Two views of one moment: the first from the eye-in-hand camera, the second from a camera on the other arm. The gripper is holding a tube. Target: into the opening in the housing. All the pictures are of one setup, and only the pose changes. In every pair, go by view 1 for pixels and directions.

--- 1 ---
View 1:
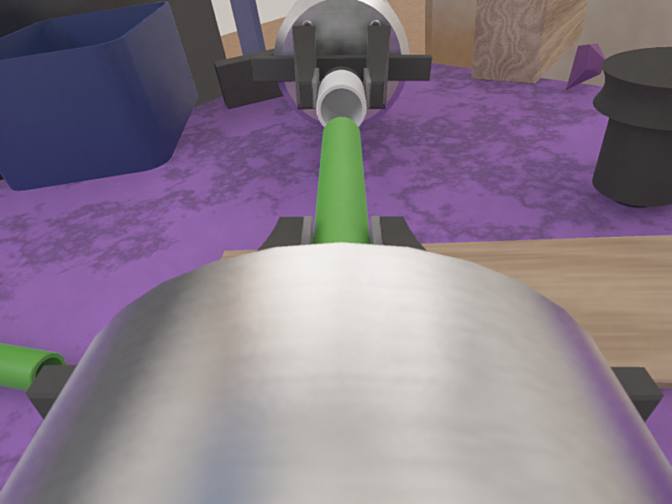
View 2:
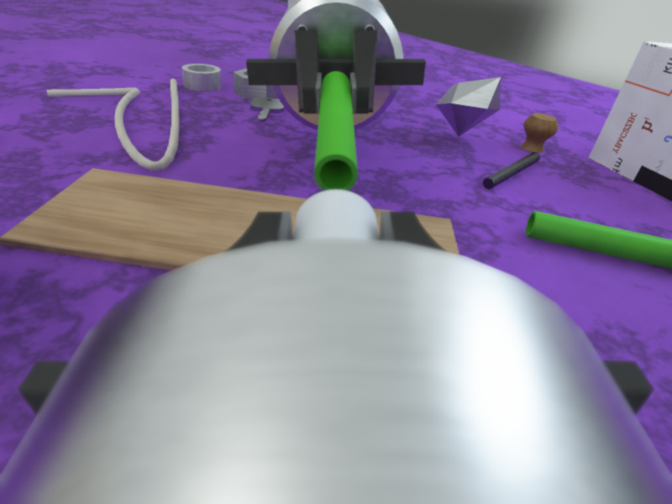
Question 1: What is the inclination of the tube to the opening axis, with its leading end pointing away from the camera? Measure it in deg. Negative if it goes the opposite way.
0
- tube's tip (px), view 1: (341, 135)

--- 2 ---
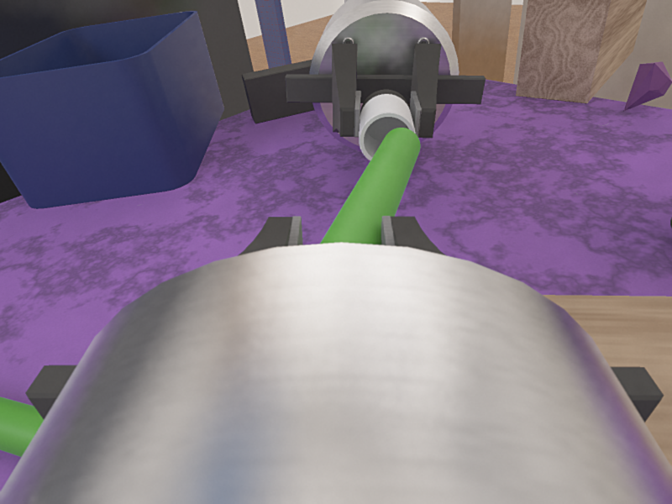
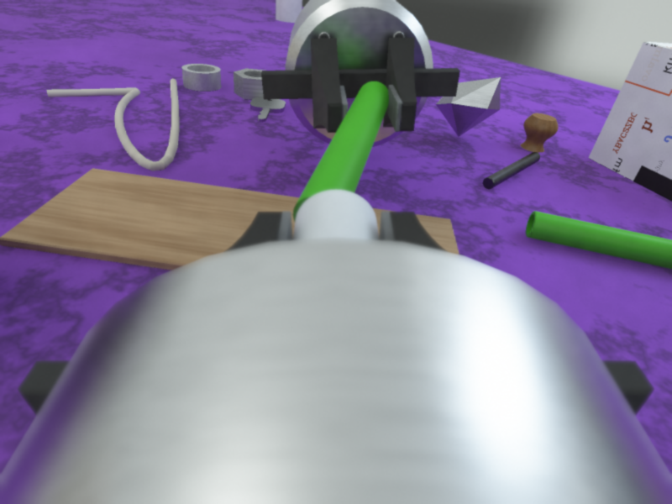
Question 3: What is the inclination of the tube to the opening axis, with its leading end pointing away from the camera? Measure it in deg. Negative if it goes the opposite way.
5
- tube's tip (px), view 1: (401, 146)

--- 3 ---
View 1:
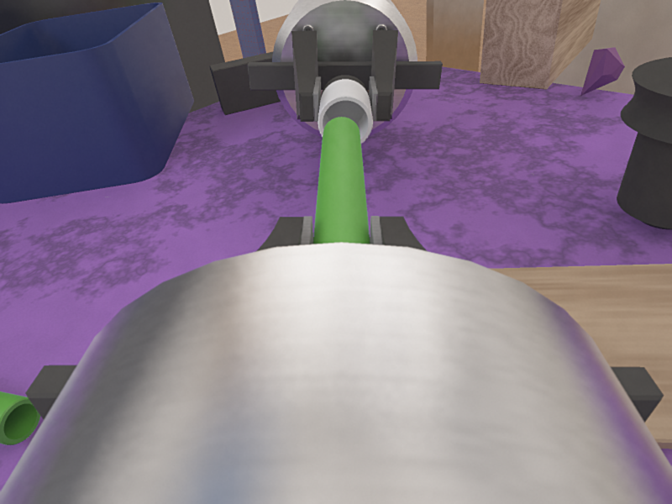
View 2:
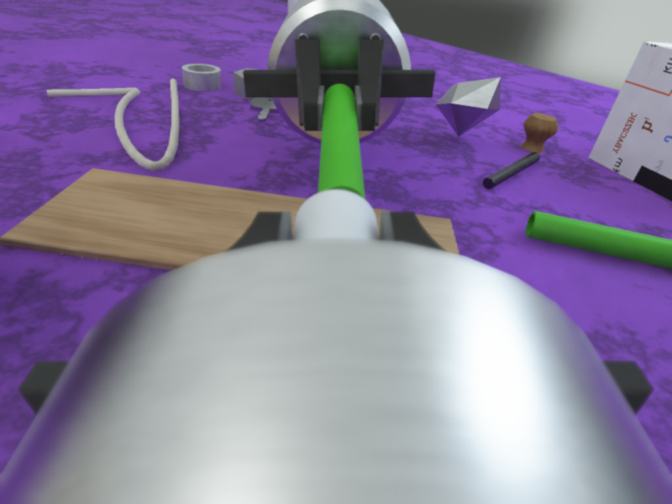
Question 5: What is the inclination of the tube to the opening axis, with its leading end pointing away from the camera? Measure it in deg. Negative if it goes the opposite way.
0
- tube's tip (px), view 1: (341, 135)

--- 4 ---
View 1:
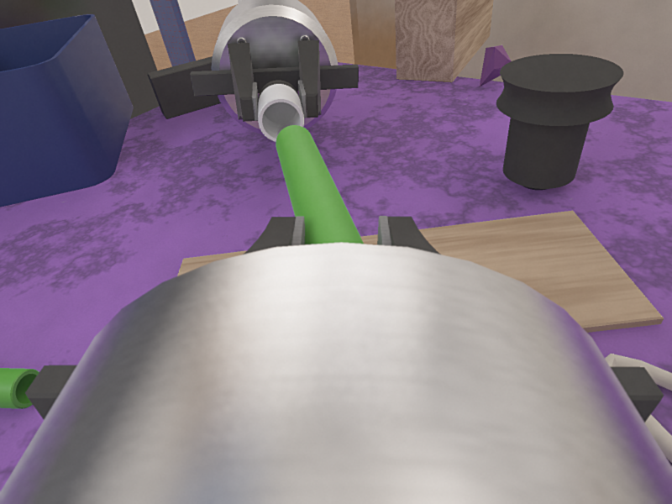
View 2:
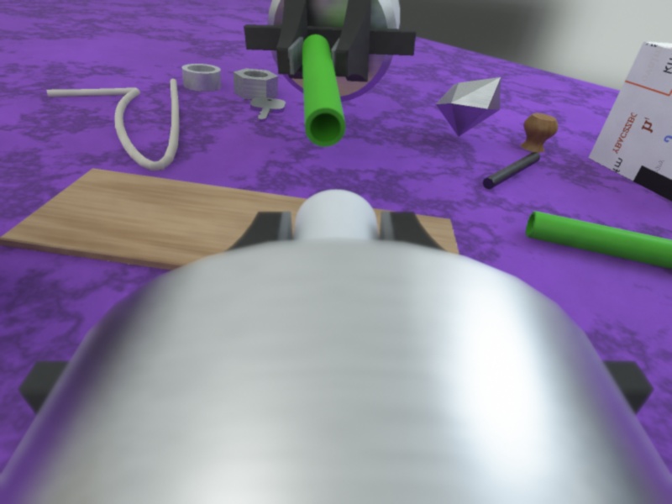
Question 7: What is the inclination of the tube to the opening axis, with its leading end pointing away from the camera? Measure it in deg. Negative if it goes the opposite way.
3
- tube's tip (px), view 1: (294, 143)
